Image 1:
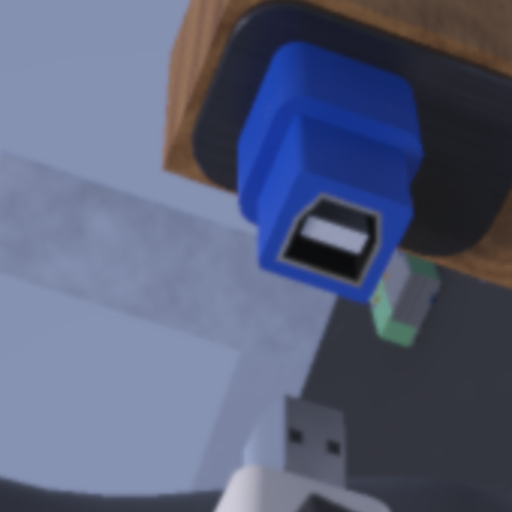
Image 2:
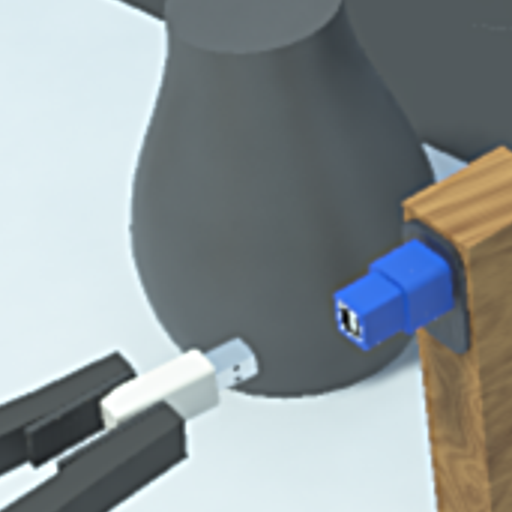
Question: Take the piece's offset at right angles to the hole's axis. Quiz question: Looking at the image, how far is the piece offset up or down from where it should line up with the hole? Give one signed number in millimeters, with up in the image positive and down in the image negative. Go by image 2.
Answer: +6 mm
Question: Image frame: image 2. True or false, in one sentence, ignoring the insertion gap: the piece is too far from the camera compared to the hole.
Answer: True, it is too far from the camera.
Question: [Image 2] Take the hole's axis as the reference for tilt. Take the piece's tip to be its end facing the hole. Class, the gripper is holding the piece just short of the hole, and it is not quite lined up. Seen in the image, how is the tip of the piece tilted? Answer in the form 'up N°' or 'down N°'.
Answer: down 3.4°
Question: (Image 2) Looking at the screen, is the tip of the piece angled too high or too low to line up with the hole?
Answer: Too low
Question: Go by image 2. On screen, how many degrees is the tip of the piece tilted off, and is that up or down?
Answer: 3.4°, down
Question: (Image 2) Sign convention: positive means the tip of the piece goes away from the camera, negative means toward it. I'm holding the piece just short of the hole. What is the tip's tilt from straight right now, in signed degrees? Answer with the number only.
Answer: -3.0
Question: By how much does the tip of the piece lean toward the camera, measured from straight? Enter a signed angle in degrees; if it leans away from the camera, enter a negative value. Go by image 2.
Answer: 3.0°
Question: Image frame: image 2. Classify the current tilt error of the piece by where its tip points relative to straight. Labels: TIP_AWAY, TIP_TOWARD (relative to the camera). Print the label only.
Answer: TIP_TOWARD
